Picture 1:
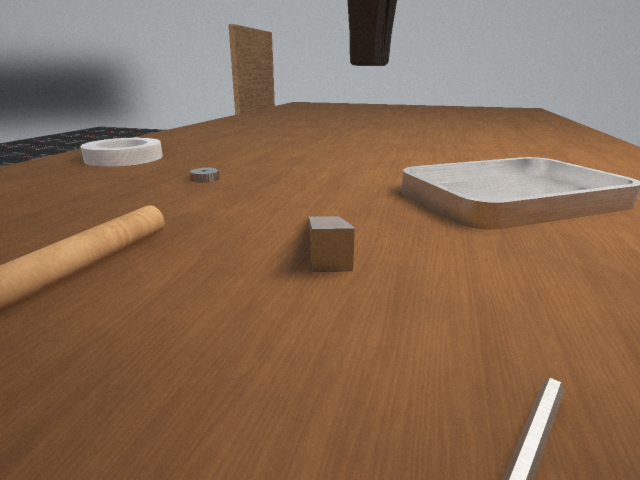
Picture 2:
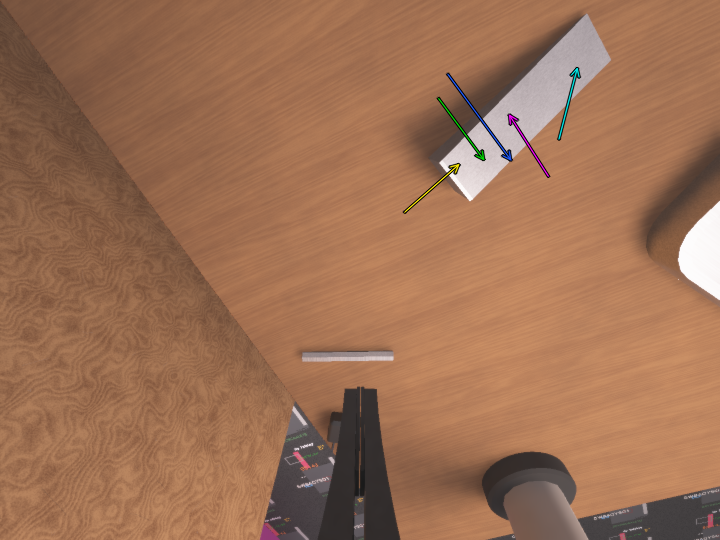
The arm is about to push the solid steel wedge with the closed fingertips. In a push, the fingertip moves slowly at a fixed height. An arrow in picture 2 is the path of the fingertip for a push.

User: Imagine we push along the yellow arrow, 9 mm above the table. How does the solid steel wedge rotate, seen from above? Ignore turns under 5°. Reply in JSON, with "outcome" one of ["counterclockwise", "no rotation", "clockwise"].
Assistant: {"outcome": "no rotation"}

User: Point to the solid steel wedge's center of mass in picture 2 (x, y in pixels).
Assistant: (498, 130)
